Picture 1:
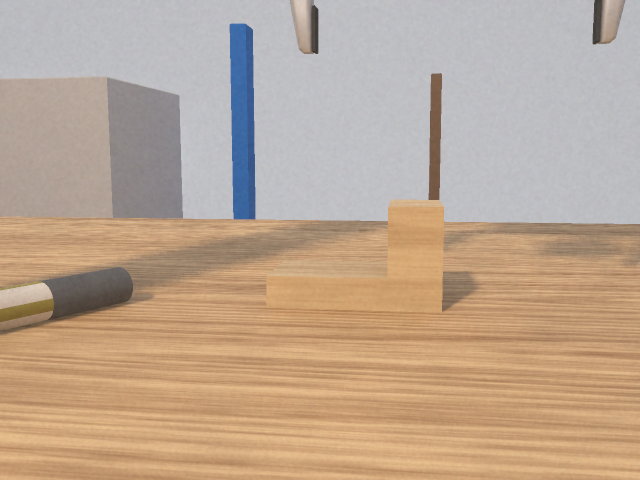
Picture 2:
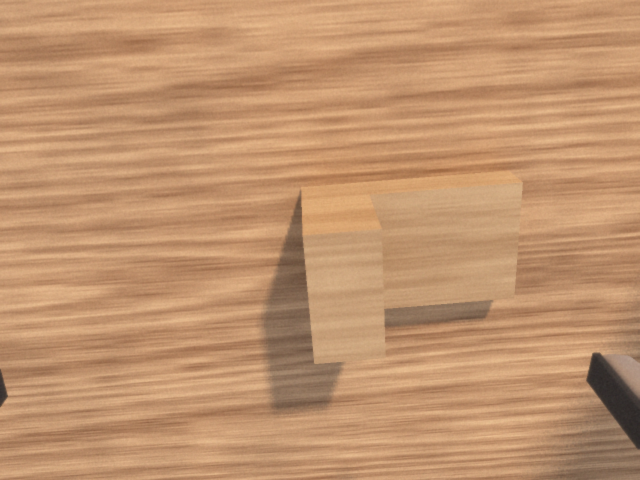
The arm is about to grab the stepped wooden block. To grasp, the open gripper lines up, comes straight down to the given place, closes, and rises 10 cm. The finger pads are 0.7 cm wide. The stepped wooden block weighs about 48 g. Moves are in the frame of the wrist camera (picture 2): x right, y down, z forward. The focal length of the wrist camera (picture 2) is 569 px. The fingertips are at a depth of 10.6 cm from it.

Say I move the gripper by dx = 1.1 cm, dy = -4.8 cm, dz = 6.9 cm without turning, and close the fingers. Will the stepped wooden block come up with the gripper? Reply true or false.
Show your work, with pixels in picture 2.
Open fingertips: [166, 167] and [518, 162]
Their height above the table: 2.6 cm
Way in: clear.
Between the pads: nothing. They close 1.1 cm to the side of it.
Answer: false
